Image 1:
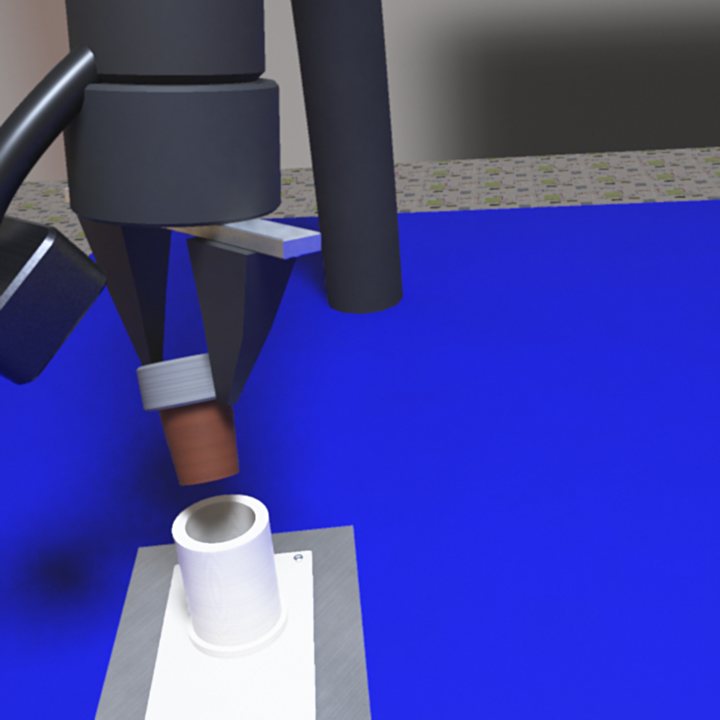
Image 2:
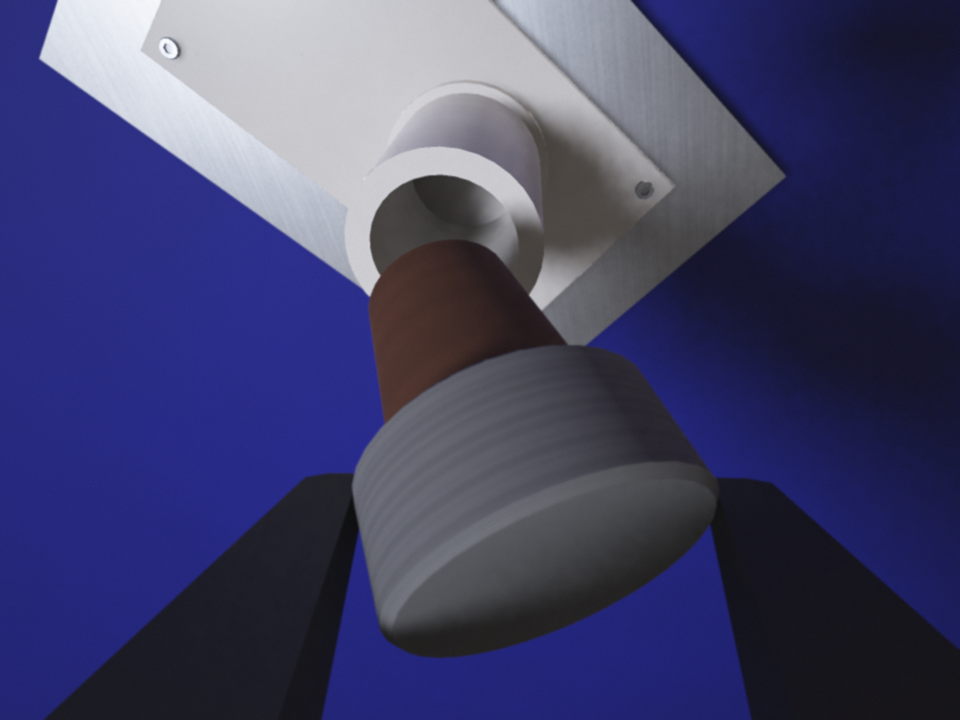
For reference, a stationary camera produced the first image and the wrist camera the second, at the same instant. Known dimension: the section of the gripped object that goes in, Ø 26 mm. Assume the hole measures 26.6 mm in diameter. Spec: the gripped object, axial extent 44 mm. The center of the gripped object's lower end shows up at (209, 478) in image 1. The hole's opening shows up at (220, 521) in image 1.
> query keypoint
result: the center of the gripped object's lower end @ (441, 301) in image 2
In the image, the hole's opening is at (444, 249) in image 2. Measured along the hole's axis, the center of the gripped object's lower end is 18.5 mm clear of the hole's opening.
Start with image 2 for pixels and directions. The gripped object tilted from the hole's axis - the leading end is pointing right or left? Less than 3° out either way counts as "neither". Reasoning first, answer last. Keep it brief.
Leading end at (441, 301)
30 mm back along its center line: (511, 464)
If it were straight, that would be at (405, 439)
The difference has a component of 112.5 px right
At about 8.88 px/mm, that's 112.5 / 8.88 = 12.7 mm
Its tail end leans asin(12.7 / 30) = 25° that way, so its leading end points left
=> left
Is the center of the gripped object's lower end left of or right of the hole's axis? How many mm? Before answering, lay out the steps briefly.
Leading end at (441, 301), hole at (444, 249)
Gap along the axis ≈ 18.5 mm
Pushed straight in, it lands at (454, 249)
Its miss has a component of 10.1 px right
Scale that way ≈ 5.68 px/mm
Offset = 10.1 / 5.68 = 1.8 mm
=> 1.8 mm right
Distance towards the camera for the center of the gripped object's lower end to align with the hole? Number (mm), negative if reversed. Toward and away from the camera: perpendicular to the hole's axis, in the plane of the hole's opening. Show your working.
Image 2: leading end at (441, 301), hole at (444, 249)
Image 1: leading end at (209, 478), hole at (220, 521)
Let g be the gap along the axis, d the offset away from image 2's camera, and s the offset to the right in image 2
s ≈ 1.8 mm
In image 2 it looks 7.4 mm out along the axis: 0.43 g + 0.9 d - 0.02 s = 7.4
In image 1 it looks 16.2 mm out along the axis: 0.83 g + 0.13 d + 0.55 s = 16.2
Solving: g = 18.4 mm, d = -0.5 mm
=> -0.5
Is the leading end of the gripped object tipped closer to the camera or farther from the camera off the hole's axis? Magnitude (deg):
5° closer
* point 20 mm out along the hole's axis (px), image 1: (212, 476)
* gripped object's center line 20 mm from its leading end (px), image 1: (199, 424)
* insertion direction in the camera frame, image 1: [0.08, 0.90, 0.43]
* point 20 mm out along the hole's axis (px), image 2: (427, 306)
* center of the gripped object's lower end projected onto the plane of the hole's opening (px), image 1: (217, 520)
